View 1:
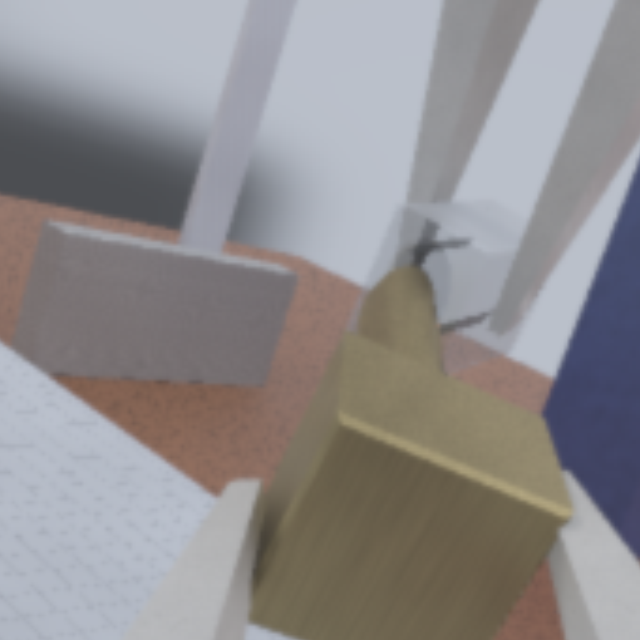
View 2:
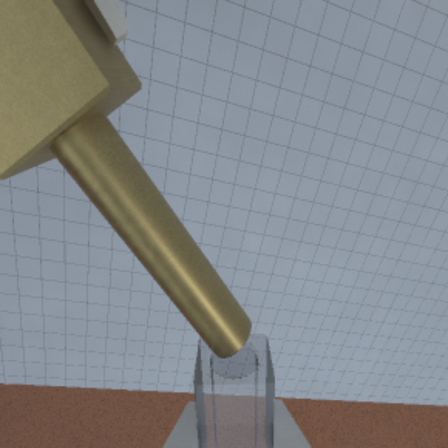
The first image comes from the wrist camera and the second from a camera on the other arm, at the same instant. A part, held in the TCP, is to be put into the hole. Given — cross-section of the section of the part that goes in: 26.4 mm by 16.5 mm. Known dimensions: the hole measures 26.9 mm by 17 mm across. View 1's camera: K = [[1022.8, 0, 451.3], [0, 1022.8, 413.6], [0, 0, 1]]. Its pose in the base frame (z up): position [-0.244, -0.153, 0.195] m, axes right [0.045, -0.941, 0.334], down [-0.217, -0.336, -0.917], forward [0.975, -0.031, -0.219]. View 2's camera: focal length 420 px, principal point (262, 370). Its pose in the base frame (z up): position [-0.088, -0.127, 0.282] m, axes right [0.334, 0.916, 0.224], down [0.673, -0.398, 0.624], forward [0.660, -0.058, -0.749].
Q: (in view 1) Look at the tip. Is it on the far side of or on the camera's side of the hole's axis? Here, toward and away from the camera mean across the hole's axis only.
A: Far side
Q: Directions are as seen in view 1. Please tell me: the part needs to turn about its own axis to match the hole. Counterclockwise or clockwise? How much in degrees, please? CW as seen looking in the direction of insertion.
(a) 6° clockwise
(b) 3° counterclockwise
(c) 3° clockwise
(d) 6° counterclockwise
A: b
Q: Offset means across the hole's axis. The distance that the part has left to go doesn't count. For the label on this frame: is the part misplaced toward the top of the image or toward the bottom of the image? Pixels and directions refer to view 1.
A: Bottom
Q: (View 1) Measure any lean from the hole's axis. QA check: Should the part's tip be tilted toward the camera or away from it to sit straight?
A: The tip should be tilted 27° toward the camera.
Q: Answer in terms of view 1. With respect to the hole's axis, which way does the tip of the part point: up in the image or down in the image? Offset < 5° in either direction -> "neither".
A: Up
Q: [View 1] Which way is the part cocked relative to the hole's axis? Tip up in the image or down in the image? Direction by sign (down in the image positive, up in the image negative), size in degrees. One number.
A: -19
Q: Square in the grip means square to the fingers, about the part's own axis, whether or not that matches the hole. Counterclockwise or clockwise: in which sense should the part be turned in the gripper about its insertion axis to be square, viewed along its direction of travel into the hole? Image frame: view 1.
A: Counterclockwise
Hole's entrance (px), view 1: (413, 294)
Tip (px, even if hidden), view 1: (394, 314)
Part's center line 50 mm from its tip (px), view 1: (397, 400)
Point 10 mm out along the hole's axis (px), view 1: (392, 299)
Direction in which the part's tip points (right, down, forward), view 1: [-0.06, -0.42, 0.90]
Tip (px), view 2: (233, 336)
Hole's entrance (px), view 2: (233, 356)
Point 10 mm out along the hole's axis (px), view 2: (233, 331)
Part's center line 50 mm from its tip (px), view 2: (140, 214)
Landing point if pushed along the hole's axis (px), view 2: (233, 350)
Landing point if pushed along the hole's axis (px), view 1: (406, 311)
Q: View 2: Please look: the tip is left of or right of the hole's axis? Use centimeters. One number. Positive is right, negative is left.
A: -0.01
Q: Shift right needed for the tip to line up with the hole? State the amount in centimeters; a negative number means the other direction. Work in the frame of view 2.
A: 0.01
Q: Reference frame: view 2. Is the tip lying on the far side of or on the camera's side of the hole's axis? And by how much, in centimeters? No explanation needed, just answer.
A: Far side, 0.47 cm
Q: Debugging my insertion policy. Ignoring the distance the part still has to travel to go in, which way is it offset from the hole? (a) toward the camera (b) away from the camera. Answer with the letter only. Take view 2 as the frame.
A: b
